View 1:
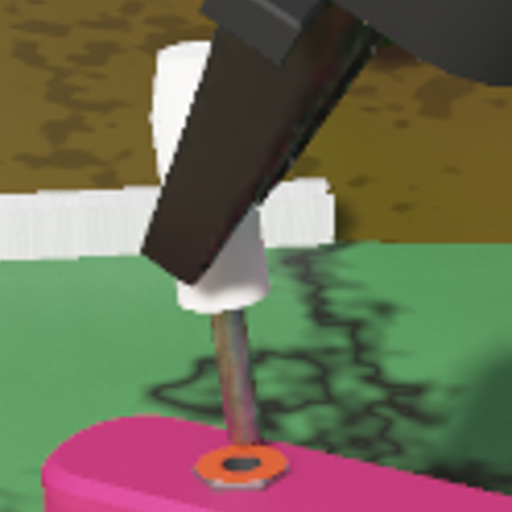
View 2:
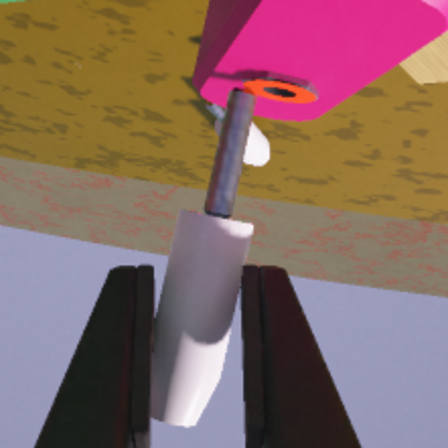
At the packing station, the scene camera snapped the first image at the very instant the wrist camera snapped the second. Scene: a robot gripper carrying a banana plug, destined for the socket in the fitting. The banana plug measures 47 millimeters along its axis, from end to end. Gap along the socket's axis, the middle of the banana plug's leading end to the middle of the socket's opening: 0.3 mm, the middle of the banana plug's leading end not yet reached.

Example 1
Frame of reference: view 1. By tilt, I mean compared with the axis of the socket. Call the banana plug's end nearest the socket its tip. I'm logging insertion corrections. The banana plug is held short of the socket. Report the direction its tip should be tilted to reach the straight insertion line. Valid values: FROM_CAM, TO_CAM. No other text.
FROM_CAM
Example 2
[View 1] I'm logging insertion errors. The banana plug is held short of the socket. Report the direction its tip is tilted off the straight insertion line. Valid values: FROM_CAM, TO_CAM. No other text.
TO_CAM
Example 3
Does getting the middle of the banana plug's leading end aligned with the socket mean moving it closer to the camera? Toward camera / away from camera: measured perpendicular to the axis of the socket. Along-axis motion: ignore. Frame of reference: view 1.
yes
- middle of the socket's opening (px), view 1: (241, 463)
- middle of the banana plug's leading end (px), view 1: (246, 442)
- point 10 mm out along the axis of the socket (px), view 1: (236, 382)
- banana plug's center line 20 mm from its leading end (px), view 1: (222, 278)
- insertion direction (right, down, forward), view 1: [0.03, 0.95, 0.31]
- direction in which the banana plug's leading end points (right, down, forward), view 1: [0.12, 0.96, 0.26]
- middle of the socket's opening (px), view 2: (279, 91)
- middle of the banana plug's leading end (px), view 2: (244, 90)
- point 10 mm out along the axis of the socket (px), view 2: (265, 162)
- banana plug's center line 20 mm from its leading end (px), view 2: (213, 231)
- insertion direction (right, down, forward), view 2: [0.20, -0.95, 0.25]
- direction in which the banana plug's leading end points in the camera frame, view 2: [0.21, -0.96, 0.15]
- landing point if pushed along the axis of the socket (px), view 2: (244, 87)
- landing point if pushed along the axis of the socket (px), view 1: (246, 445)
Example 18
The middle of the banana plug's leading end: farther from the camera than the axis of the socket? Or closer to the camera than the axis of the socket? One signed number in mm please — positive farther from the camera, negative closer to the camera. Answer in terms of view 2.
+1.7
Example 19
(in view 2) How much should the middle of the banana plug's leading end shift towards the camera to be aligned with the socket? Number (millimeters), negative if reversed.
+1.7
